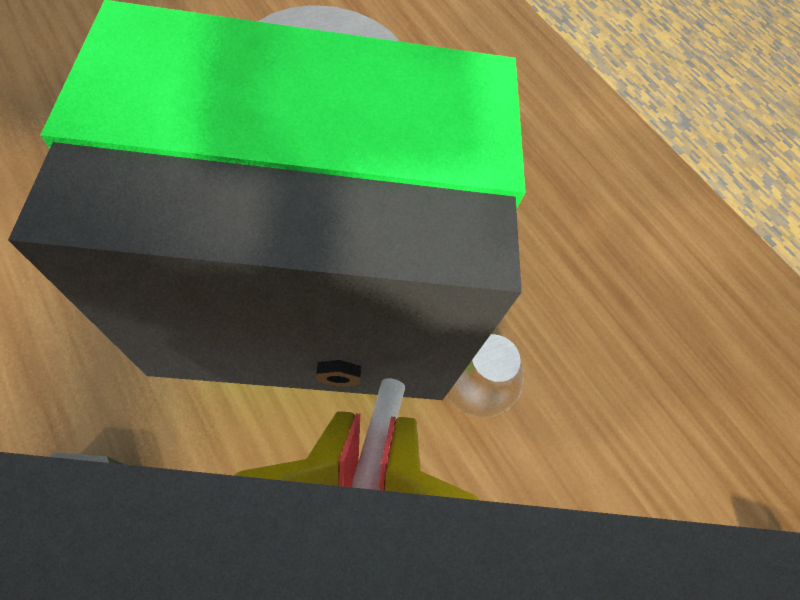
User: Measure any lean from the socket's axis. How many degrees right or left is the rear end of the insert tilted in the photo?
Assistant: 11° left.
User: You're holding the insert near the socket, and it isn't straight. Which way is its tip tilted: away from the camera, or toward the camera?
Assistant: away
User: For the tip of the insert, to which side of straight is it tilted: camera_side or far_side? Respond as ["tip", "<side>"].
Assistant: ["tip", "far_side"]
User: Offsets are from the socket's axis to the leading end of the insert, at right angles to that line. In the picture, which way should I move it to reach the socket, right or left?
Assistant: left
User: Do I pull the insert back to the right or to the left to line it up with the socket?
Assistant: left
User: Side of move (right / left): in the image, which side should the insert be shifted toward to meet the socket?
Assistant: Left
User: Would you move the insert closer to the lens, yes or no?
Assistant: No
